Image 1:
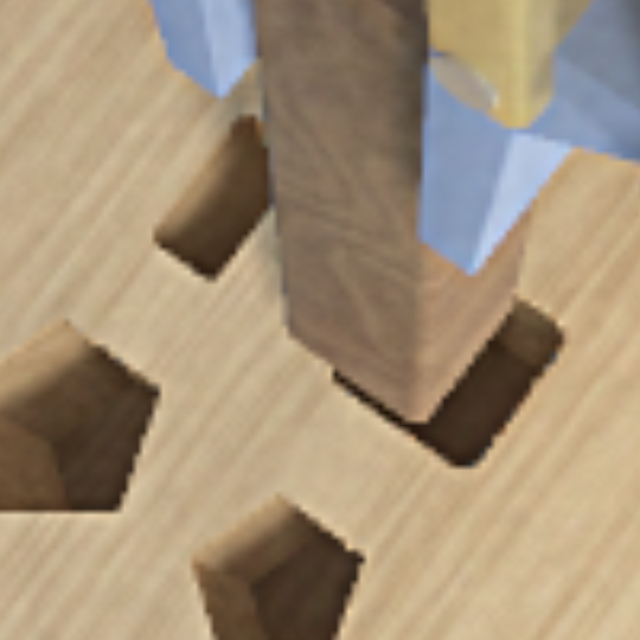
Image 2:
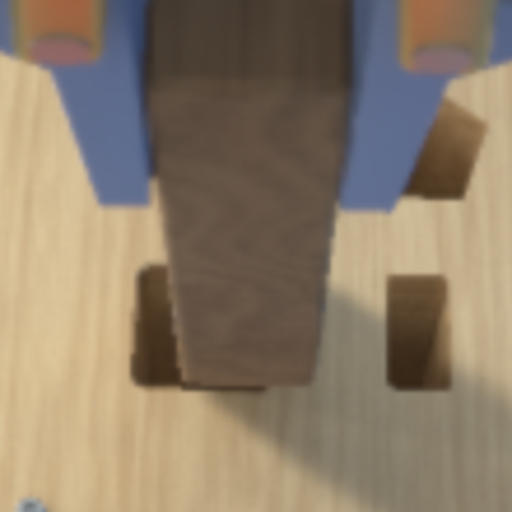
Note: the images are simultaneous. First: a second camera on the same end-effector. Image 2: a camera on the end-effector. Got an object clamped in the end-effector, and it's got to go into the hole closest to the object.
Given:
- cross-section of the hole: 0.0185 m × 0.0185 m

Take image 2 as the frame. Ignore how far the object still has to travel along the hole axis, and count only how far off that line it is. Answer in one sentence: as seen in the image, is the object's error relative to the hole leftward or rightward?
Its error is rightward.

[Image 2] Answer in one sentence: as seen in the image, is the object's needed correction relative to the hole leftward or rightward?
Its needed correction is leftward.

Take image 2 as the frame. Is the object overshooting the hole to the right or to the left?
right

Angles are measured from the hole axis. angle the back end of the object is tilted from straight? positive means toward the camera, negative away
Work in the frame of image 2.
+8.5°
